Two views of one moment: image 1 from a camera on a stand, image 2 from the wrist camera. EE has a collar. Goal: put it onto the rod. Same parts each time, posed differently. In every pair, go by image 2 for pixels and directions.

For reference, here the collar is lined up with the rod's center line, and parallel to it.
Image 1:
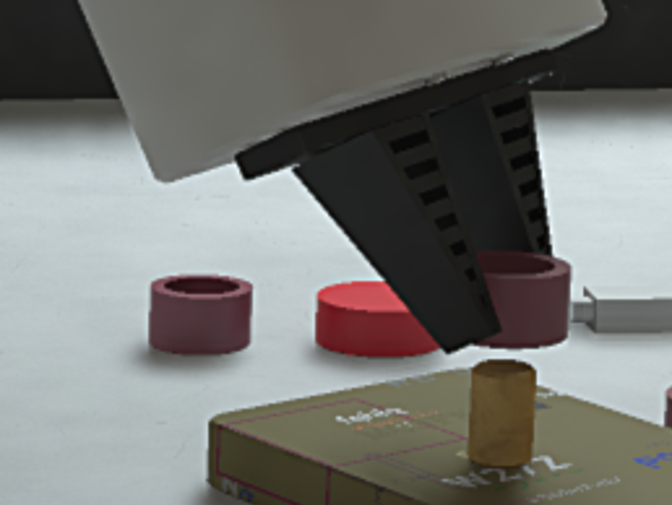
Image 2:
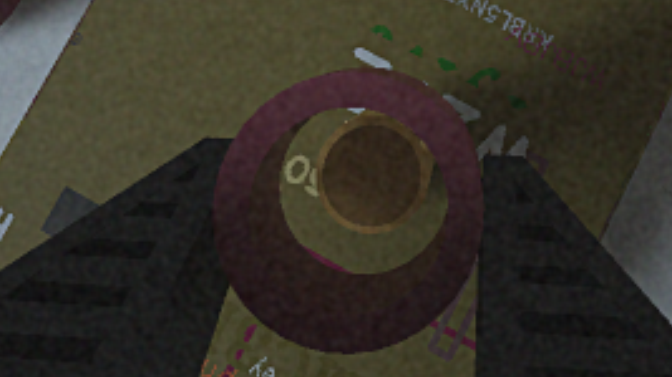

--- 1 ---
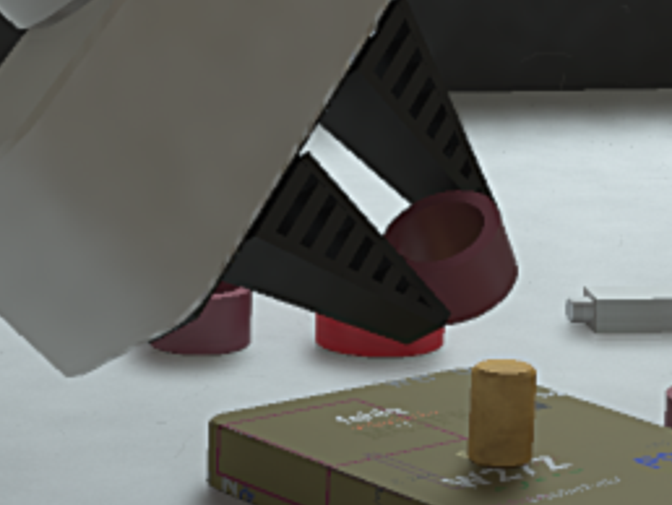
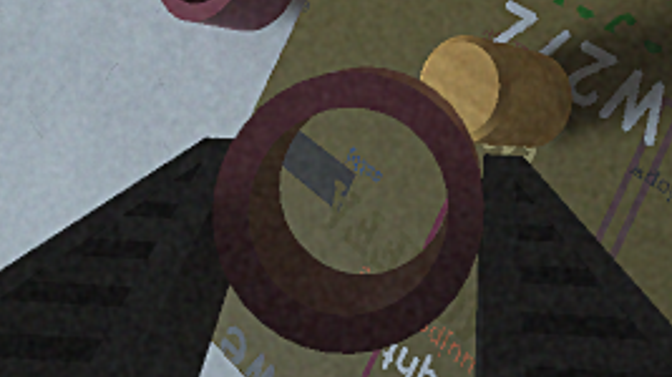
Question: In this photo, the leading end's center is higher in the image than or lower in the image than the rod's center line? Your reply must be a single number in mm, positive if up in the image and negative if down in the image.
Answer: -12.3

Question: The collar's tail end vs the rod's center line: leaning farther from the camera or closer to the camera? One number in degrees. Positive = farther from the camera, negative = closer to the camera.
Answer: -32

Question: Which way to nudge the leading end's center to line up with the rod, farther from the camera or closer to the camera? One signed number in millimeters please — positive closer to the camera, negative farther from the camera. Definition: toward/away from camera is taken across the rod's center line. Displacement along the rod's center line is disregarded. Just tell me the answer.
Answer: +1.7
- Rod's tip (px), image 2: (458, 87)
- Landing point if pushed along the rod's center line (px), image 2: (440, 184)
